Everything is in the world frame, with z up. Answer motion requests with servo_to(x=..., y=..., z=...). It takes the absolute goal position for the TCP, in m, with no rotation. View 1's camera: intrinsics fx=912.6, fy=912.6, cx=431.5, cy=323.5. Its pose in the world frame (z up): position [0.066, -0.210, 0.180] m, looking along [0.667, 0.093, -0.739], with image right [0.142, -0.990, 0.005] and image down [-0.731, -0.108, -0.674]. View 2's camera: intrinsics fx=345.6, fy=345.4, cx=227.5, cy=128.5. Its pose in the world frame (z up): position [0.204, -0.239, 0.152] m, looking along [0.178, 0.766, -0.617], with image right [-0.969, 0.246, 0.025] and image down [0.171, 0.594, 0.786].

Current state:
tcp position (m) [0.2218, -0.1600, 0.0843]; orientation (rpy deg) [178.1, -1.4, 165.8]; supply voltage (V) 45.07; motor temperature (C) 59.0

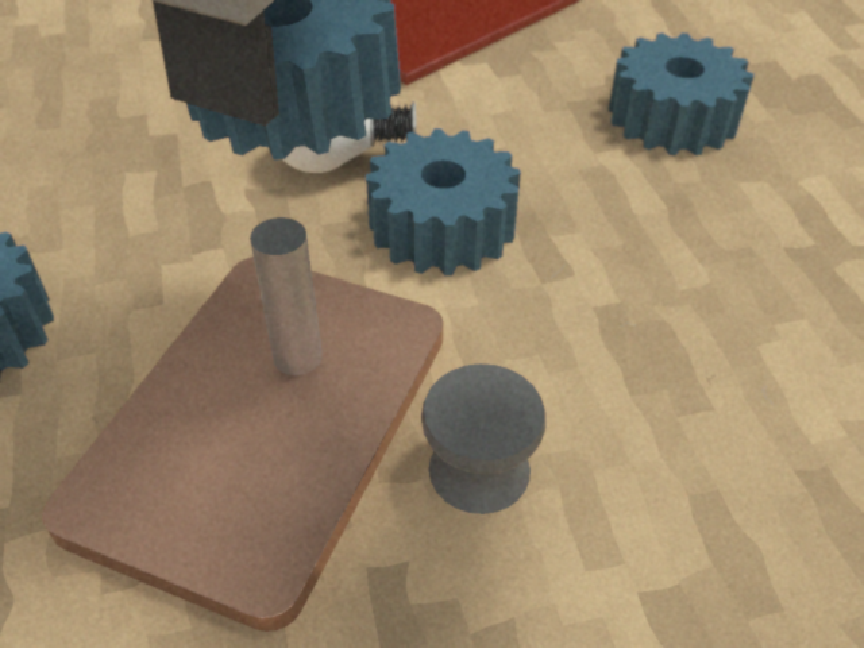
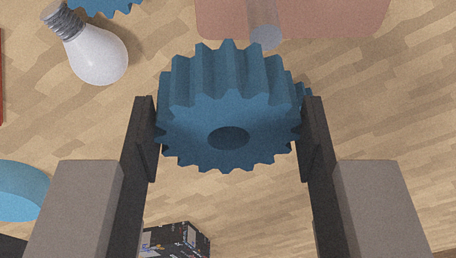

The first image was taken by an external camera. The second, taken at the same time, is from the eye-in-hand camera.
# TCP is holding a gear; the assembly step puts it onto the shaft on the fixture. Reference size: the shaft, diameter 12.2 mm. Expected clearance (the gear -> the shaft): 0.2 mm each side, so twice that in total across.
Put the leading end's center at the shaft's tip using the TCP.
servo_to(x=0.2064, y=-0.1572, z=0.0582)
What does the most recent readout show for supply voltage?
45.07 V
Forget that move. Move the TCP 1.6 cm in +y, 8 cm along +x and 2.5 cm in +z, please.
servo_to(x=0.3018, y=-0.1440, z=0.1093)
